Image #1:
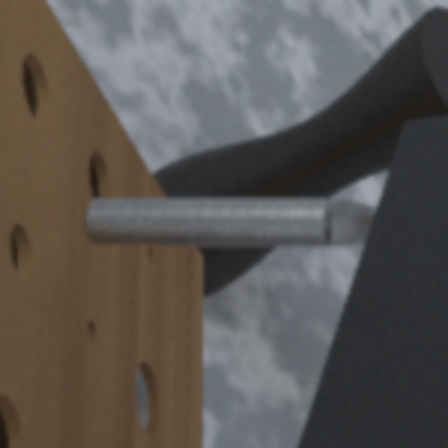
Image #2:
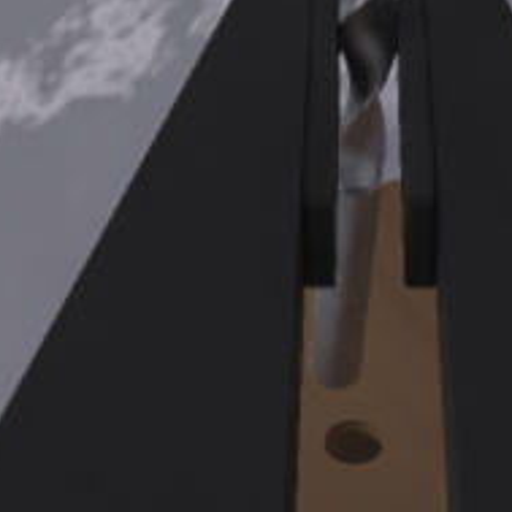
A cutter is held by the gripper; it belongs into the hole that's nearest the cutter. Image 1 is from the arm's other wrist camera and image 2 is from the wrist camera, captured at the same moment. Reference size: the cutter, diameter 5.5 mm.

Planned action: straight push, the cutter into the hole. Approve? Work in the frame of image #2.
Not yet. Tilt the cutter's back end 4° left and 9° away from the camera, pivoting on its leading end. Shift the cutter 2 mm right and 1 mm toward the camera. Then slide it straight in.
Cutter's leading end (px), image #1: [92, 221]
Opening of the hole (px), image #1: [21, 250]
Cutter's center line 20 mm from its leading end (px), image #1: [257, 222]
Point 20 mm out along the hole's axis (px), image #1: [187, 224]
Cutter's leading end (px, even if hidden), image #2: [334, 370]
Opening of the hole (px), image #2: [353, 441]
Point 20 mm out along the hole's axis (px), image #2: [351, 292]
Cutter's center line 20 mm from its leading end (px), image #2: [347, 237]
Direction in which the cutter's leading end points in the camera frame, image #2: [-0.06, 0.81, 0.59]
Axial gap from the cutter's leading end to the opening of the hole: 9 mm
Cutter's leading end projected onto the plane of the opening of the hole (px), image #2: [336, 435]
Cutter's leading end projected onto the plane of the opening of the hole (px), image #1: [18, 233]
